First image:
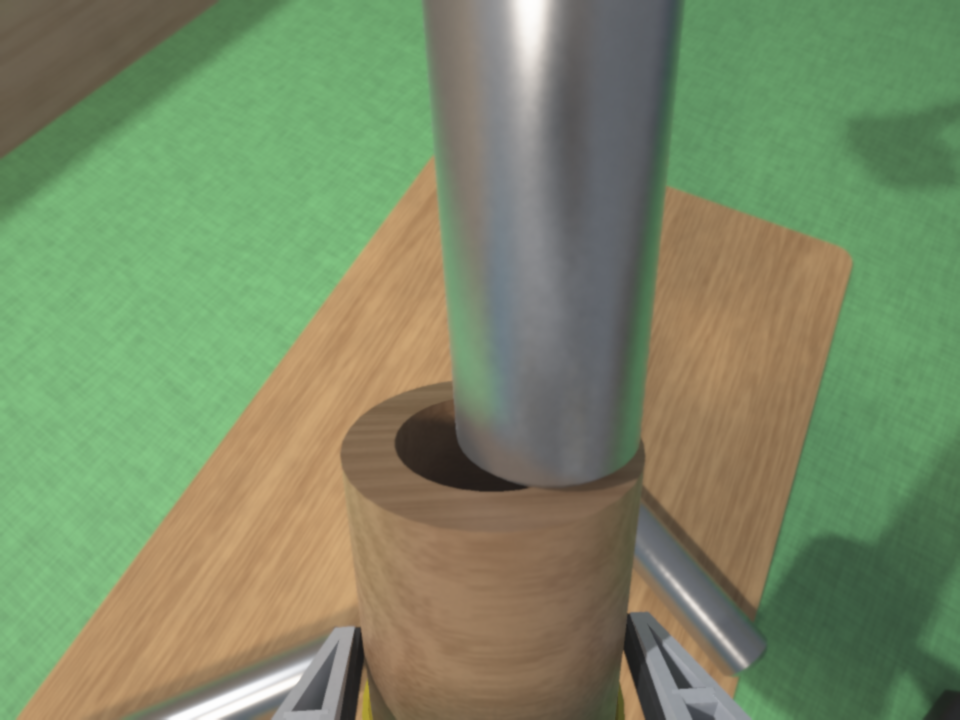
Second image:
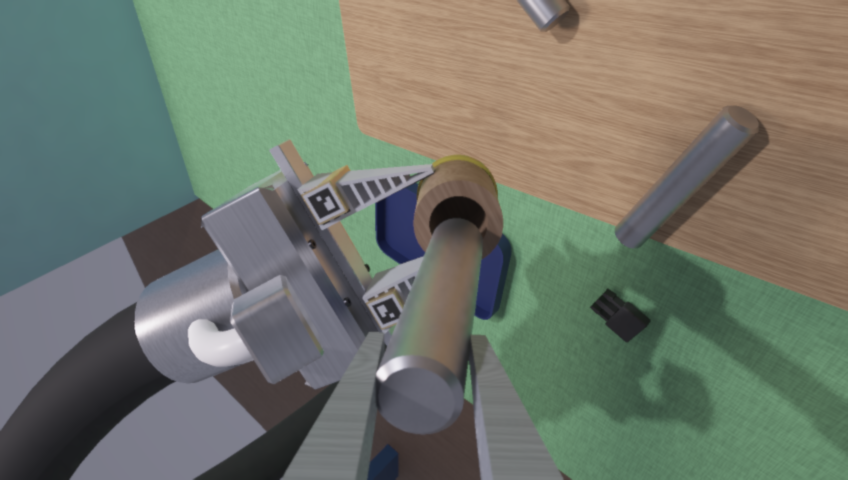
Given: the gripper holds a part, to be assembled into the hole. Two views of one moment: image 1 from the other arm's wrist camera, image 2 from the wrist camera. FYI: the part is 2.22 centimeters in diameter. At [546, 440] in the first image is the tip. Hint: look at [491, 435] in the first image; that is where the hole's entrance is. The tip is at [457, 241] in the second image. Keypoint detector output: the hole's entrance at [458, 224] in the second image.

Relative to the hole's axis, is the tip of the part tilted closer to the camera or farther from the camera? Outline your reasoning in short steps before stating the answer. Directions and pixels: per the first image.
If it were straight, the part would be seen about 61° from end-on
It's seen about 55° from end-on
Its back end leans 61 - 55 = 6° closer to the camera, so its tip points farther from the camera
Answer: Farther
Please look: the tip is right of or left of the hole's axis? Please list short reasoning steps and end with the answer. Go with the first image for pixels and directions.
Tip at [546, 440], hole at [491, 435]
Gap along the axis ≈ 1.0 mm
Pushed straight in, it lands at [546, 447]
Its miss has a component of 54.8 px right
Scale that way ≈ 7.82 px/mm
Offset = 54.8 / 7.82 = 7.0 mm
Answer: Right
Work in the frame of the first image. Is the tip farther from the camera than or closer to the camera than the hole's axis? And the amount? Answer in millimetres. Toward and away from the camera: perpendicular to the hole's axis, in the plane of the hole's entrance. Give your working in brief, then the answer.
The first image: tip at [546, 440], hole at [491, 435]
The second image: tip at [457, 241], hole at [458, 224]
Let g be the gap along the axis, d the offset away from the first image's camera, and s the offset to the right in the first image
s ≈ 7.0 mm
In the first image it looks -0.6 mm out along the axis: 0.87 g + 0.49 d - 0.03 s = -0.6
In the second image it looks -0.6 mm across the axis (right is positive): 0.96 d + 0.29 s = -0.6
Solving: g = 1.1 mm, d = -2.7 mm
Answer: Closer, 2.7 mm
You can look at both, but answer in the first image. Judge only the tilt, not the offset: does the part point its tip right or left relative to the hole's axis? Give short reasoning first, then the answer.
Tip at [546, 440]
30 mm back along its center line: [548, 191]
If it were straight, that would be at [556, 188]
The difference has a component of 9.0 px left
At about 9.87 px/mm, that's 9.0 / 9.87 = 0.9 mm
Its back end leans asin(0.9 / 30) = 2° that way, so its tip points right
Answer: Right
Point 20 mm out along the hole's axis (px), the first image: [491, 285]
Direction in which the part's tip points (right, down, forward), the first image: [0.05, 0.89, 0.45]
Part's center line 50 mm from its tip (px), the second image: [445, 288]
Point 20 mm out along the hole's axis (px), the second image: [458, 239]
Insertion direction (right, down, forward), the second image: [0.06, -0.32, 0.95]
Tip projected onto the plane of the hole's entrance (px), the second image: [457, 240]
